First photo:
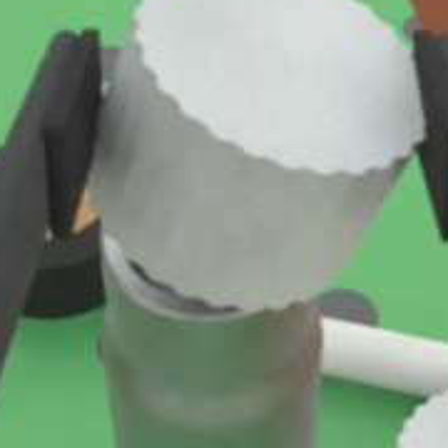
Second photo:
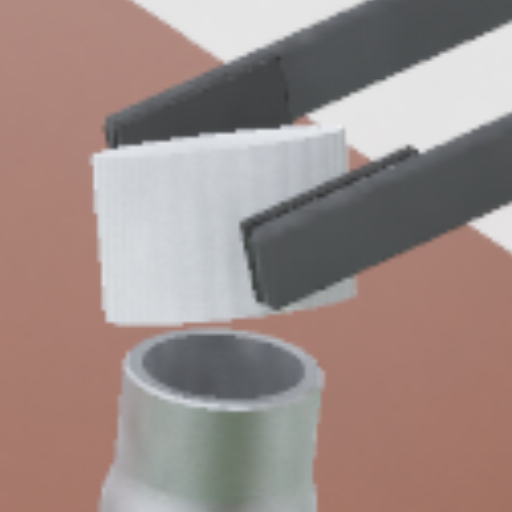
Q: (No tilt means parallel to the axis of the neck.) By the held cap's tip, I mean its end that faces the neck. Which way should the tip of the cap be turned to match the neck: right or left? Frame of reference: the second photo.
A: Left

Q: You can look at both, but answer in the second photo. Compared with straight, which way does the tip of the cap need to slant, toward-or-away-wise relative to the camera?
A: Away from the camera

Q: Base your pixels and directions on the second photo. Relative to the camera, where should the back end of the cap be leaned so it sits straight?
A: Toward the camera

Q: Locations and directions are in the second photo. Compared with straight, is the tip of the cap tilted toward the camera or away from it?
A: The tip is tilted 16° toward the camera.

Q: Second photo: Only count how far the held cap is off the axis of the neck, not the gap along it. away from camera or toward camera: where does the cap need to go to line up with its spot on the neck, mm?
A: toward camera, 2 mm

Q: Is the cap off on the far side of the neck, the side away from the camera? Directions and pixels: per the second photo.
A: Yes
